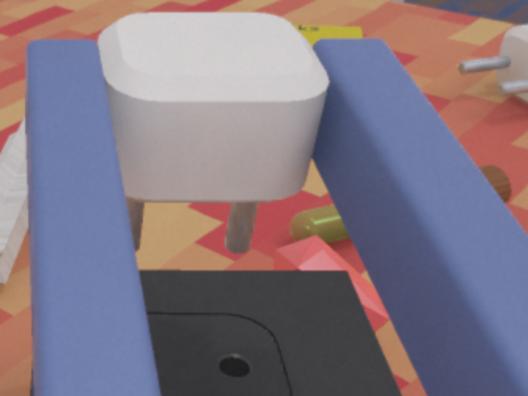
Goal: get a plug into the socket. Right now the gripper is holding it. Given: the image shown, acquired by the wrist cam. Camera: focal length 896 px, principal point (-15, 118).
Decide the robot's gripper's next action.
Swing the plug's tail end 5° to the left and 7° further from the camera, pivoting on its tip. Twist it 4° clockwise, as seen from its tail end. Shift the plug 7.2 mm nearer to the camera. Then guide it straight in.
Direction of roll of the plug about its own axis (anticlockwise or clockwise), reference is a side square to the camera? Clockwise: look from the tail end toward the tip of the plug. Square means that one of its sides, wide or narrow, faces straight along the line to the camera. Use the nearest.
anticlockwise
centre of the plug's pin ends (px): (181, 247)
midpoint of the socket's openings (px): (179, 364)
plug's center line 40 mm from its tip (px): (210, 45)
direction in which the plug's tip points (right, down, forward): [0.01, 0.84, 0.55]
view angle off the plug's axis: 49°
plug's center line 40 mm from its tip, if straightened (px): (189, 32)
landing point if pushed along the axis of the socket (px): (179, 337)
